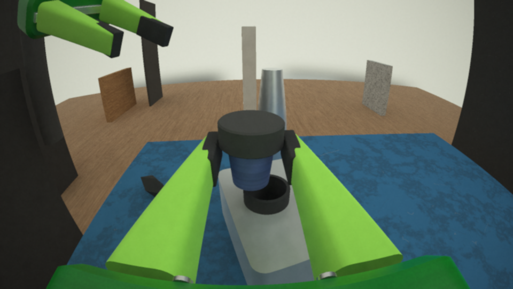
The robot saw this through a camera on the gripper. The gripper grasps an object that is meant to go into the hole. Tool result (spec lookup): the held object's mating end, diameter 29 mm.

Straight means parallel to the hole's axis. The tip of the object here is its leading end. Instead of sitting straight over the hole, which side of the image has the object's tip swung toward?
Left

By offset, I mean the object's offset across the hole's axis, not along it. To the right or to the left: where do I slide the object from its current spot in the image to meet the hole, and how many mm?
To the right, 11.3 mm

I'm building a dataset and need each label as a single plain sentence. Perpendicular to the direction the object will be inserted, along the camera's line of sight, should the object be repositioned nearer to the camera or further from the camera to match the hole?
It should be repositioned further from the camera.

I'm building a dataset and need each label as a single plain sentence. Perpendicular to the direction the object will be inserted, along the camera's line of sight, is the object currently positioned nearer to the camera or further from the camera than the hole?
It is positioned nearer to the camera.
